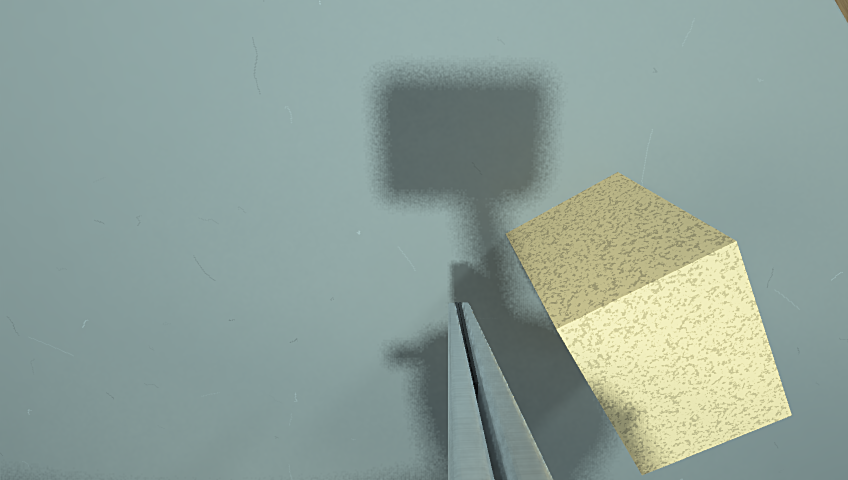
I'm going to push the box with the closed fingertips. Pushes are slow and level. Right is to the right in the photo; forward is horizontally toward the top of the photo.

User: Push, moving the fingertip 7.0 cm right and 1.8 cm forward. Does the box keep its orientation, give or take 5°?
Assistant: No.

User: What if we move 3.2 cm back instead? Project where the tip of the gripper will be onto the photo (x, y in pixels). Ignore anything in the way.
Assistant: (455, 380)

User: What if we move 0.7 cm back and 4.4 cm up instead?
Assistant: (474, 423)

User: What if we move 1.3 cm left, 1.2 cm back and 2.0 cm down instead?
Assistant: (421, 309)

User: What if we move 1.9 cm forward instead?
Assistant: (459, 266)

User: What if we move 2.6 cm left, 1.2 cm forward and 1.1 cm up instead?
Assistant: (384, 301)

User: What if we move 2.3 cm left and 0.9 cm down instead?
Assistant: (395, 299)

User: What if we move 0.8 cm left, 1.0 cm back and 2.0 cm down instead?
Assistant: (433, 305)

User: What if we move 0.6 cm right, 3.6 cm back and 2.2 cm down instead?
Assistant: (462, 352)
